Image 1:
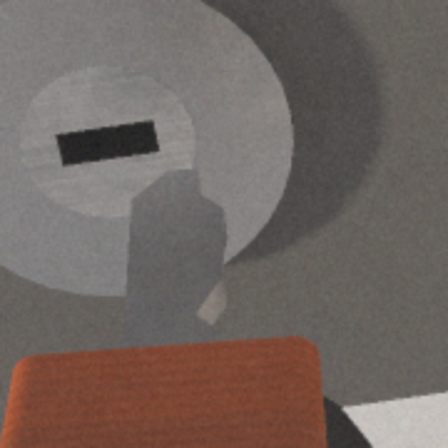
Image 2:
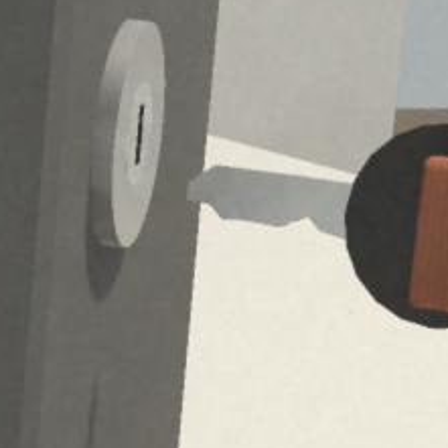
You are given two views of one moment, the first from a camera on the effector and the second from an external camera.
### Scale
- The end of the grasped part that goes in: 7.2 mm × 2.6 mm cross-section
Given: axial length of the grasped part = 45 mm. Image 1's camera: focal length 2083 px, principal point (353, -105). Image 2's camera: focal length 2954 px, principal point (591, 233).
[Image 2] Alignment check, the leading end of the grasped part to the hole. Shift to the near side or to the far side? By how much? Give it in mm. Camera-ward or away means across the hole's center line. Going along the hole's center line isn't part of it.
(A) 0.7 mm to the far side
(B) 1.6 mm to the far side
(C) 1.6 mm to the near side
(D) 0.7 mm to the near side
D
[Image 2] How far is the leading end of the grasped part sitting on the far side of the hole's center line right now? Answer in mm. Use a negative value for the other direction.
0.7
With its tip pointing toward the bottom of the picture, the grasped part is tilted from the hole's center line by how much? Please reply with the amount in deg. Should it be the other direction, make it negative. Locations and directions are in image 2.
-1
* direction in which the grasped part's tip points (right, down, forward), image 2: [-0.98, -0.13, 0.16]
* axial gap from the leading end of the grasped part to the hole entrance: 7.0 mm
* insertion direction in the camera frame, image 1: [-0.04, -0.42, 0.91]
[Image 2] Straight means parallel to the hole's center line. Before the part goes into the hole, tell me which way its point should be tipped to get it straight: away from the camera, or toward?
Toward
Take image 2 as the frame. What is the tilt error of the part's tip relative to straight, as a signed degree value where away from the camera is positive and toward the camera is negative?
+6°
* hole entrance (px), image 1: (107, 142)
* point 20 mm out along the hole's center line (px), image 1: (86, 301)
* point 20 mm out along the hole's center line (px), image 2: (301, 153)
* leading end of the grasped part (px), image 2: (190, 190)
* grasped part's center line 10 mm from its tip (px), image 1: (182, 276)
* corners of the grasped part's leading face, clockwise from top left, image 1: (167, 170), (198, 168), (201, 196), (171, 198)
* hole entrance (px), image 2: (139, 134)
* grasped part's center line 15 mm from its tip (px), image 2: (309, 206)
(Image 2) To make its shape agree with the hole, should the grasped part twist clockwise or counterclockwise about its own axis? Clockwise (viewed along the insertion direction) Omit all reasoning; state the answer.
counterclockwise
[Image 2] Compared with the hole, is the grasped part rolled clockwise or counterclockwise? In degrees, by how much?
clockwise, 5°
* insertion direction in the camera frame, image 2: [-0.99, -0.12, 0.05]
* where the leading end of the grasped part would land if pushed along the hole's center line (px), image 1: (188, 133)
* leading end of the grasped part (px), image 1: (184, 183)
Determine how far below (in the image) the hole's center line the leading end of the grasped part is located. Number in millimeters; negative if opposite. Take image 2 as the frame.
6.0
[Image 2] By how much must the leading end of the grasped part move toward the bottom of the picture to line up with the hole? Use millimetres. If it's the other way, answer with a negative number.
-6.0
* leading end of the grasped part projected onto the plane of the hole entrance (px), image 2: (134, 183)
